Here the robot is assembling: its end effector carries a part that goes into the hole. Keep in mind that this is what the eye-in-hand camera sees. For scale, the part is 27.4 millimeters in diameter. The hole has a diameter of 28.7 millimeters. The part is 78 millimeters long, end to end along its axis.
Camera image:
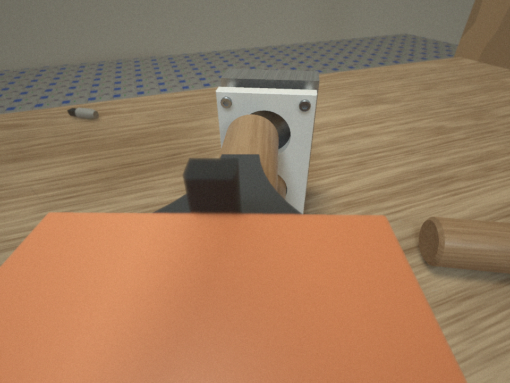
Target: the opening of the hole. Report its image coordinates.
(264, 135)

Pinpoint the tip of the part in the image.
(252, 137)

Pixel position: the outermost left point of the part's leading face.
(230, 131)

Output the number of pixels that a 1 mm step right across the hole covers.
1.8

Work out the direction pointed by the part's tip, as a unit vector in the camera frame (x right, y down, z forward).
[0.08, -0.65, 0.75]

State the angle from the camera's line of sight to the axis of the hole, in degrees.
27.2

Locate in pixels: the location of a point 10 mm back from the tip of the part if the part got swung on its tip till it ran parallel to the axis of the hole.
(249, 146)

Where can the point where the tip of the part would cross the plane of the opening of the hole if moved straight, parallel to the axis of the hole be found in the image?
(255, 129)

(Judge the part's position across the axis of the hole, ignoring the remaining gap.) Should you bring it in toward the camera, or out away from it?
Out away from it

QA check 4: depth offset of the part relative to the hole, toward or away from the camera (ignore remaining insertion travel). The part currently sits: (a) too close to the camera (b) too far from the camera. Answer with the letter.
a

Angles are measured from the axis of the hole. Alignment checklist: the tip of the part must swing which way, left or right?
right

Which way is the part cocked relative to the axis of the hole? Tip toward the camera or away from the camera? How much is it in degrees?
2.2 degrees toward
